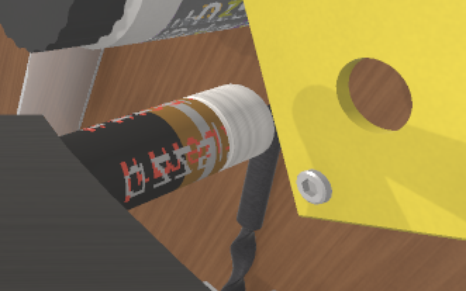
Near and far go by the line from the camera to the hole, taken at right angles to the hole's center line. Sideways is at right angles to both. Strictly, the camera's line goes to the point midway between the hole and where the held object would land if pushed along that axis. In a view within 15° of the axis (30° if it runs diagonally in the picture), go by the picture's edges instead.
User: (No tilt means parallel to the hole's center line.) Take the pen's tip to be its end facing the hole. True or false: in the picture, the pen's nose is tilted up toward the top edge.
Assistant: True
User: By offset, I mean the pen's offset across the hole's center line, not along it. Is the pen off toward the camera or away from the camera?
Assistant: away from the camera
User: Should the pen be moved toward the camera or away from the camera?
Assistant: toward the camera
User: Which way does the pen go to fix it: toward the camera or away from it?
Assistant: Toward the camera, 7 mm.
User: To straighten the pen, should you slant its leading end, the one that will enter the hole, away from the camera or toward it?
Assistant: toward
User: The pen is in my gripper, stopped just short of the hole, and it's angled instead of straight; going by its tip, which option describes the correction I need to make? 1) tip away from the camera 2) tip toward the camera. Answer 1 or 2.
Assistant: 2
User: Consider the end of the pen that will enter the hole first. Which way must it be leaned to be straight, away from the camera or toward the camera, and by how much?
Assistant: Toward the camera, 9°
